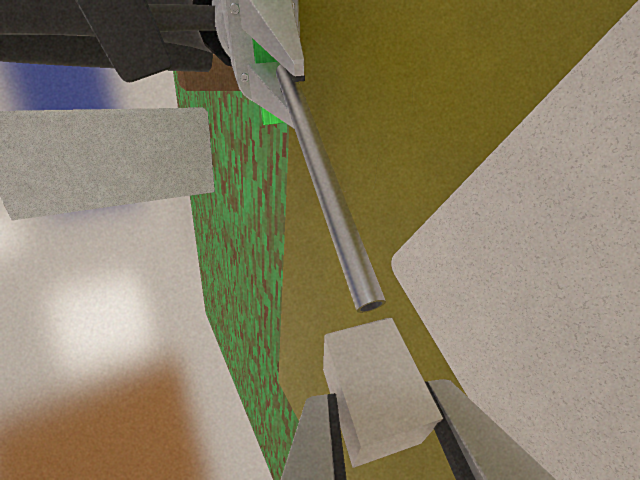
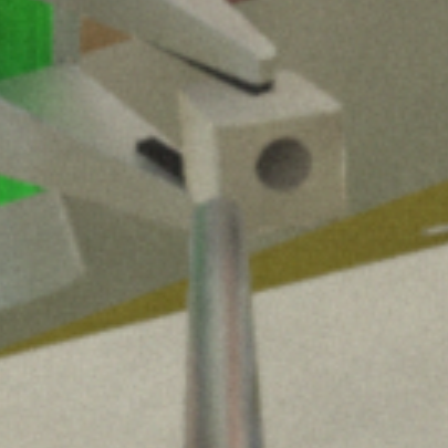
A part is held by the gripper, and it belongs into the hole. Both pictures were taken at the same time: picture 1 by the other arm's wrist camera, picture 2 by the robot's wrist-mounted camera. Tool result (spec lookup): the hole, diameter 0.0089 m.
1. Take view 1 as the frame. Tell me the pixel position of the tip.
(371, 306)
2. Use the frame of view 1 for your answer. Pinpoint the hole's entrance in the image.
(349, 345)
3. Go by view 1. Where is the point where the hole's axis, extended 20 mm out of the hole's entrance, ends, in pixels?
(328, 290)
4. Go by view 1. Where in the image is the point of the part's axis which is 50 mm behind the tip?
(322, 173)
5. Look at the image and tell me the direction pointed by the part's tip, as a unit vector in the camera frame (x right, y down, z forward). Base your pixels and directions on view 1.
[0.26, 0.83, -0.50]
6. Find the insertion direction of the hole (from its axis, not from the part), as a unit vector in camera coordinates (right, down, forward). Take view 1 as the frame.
[0.28, 0.68, -0.68]
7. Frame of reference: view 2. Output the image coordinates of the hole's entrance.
(284, 164)
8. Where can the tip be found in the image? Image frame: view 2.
(217, 223)
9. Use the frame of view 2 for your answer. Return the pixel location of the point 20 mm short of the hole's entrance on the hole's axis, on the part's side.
(327, 208)
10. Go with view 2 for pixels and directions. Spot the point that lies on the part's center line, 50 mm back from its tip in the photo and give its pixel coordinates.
(222, 397)
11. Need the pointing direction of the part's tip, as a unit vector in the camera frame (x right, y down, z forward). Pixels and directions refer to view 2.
[0.15, -0.34, 0.93]
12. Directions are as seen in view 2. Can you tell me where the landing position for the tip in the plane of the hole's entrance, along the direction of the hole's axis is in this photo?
(212, 214)
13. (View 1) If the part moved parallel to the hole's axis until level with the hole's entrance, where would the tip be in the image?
(376, 317)
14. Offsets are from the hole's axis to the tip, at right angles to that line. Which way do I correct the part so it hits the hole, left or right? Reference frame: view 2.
right
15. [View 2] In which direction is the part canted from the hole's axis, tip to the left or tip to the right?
right
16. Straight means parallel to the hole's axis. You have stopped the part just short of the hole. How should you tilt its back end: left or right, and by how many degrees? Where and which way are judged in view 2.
Right, 13°
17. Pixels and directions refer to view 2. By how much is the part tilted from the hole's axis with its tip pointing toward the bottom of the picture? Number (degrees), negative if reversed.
-2
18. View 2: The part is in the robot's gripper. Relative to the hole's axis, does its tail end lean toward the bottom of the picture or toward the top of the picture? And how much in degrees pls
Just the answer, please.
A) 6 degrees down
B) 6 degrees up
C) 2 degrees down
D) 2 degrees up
C
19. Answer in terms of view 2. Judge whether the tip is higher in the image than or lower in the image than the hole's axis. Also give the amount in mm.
lower, 8.0 mm
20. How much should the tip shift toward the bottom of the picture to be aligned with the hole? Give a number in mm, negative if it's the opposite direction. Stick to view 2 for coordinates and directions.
-8.0
